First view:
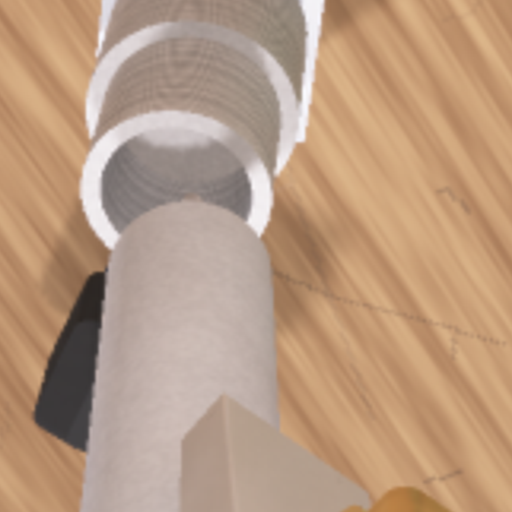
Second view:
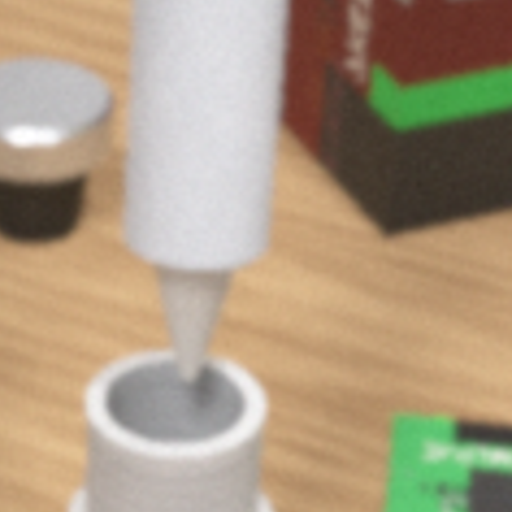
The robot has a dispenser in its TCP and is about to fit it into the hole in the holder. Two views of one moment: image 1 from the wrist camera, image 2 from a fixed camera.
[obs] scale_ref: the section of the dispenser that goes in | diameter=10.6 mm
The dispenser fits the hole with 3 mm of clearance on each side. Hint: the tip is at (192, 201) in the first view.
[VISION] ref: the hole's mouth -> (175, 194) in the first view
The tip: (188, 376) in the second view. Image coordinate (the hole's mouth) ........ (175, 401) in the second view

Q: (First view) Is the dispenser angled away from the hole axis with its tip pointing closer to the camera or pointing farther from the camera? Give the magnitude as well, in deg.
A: 7 deg farther

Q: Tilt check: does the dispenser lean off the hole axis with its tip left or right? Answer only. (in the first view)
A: Left

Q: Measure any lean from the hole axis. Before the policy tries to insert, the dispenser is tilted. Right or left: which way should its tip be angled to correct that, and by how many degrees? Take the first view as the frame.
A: Right, 4 degrees
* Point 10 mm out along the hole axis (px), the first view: (165, 244)
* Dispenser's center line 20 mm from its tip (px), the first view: (189, 288)
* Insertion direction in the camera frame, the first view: [0.10, -0.40, 0.91]
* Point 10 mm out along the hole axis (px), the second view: (178, 330)
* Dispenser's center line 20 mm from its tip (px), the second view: (197, 216)
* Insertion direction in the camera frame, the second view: [-0.03, 0.76, 0.65]
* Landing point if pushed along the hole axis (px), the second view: (187, 394)
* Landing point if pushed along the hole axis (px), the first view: (194, 189)
